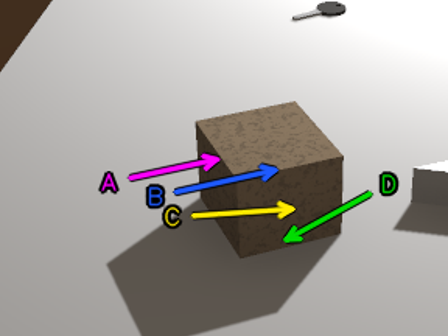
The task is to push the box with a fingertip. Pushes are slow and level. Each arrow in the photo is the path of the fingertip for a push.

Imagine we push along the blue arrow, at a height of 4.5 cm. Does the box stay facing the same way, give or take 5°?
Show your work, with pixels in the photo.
The push goes from [176, 192] to [275, 170].
In the photo, it goes mostly right.
The center of mass is at [268, 177]. Projected to the push's height, it's at [267, 150].
The push's line passes below the center of mass.
Pushing right, below the center of mass, turns it counterclockwise.
Answer: No.
